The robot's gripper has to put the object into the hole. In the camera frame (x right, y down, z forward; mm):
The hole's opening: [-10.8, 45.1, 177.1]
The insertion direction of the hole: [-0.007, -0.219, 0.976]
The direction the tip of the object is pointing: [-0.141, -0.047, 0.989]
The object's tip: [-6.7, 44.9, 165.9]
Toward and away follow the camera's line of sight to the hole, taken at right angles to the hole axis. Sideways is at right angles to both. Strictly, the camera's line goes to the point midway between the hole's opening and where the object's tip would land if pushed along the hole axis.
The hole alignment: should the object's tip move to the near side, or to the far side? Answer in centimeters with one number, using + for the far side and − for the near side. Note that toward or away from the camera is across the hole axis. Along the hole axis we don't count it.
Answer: 0.30
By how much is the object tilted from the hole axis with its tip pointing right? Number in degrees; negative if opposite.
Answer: -6.8
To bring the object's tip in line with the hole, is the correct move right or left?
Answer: Left
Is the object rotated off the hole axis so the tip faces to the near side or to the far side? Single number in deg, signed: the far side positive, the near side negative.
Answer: 10.6
